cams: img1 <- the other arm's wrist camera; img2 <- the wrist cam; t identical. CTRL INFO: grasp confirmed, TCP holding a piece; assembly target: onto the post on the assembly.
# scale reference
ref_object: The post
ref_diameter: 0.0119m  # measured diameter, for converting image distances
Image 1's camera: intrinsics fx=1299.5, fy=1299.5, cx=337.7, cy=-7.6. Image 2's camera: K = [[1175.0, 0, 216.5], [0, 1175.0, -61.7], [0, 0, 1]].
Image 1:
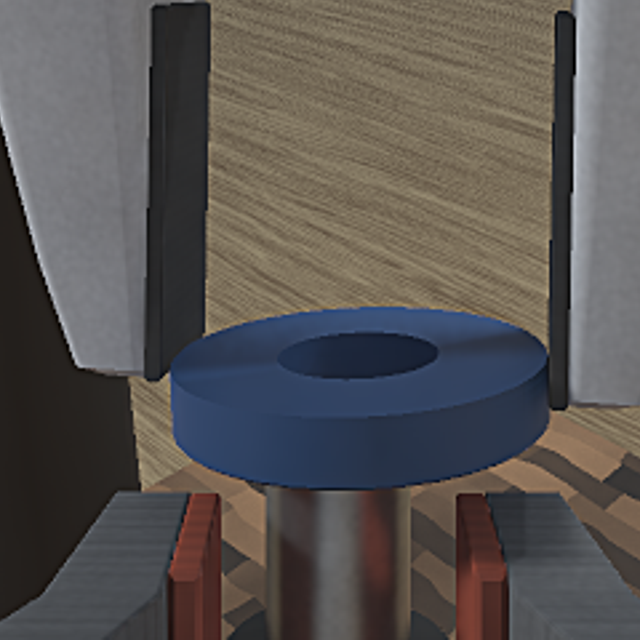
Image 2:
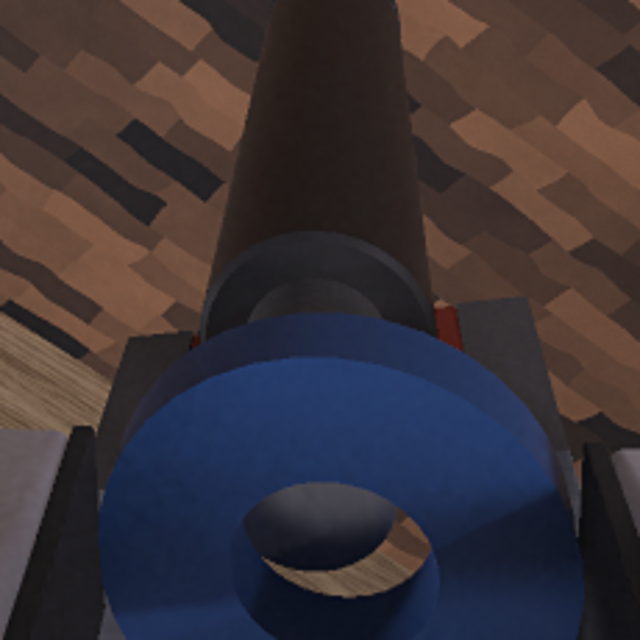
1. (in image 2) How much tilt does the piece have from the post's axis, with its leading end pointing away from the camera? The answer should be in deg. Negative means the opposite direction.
0
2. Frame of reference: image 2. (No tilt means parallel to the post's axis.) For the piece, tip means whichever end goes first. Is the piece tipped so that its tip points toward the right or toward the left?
Its tip points toward the right.
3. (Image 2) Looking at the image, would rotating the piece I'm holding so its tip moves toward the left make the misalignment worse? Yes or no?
No
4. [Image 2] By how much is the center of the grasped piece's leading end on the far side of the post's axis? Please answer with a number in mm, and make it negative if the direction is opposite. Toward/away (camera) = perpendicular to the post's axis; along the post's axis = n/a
0.4
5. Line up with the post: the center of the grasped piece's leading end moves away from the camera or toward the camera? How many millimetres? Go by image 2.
toward, 0.4 mm
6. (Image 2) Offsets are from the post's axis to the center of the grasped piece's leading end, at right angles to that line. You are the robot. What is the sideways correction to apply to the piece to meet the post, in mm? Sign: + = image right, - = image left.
-2.0 mm
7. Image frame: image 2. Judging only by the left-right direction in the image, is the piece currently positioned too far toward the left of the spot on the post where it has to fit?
No
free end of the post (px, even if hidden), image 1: [338, 425]
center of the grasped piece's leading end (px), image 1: [361, 418]
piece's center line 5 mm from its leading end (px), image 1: [358, 357]
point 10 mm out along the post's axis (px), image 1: [338, 303]
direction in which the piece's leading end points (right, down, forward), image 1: [0.04, 1.00, 0.01]
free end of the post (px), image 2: [308, 497]
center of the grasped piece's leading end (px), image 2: [337, 513]
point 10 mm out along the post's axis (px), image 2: [302, 614]
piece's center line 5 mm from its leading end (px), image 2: [333, 570]
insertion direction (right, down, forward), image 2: [0.11, -0.23, 0.97]
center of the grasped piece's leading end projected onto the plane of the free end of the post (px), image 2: [337, 505]
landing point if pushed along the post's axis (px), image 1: [361, 428]
